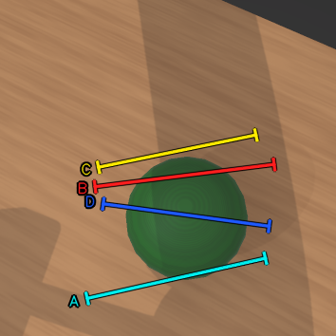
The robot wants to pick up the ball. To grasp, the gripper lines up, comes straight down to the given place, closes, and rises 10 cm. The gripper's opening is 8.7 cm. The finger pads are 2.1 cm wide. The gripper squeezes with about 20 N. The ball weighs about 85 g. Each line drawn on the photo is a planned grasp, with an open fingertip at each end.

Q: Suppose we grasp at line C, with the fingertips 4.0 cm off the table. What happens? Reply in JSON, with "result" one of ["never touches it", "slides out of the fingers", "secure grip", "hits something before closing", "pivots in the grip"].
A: {"result": "slides out of the fingers"}
